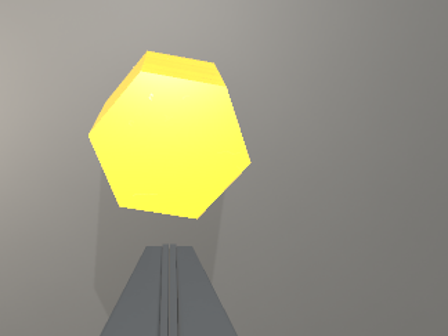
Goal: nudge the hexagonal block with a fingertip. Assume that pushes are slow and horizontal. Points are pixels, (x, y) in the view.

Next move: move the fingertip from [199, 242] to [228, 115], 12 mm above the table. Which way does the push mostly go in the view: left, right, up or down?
up

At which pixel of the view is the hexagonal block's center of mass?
[170, 129]

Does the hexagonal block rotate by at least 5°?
Yes.
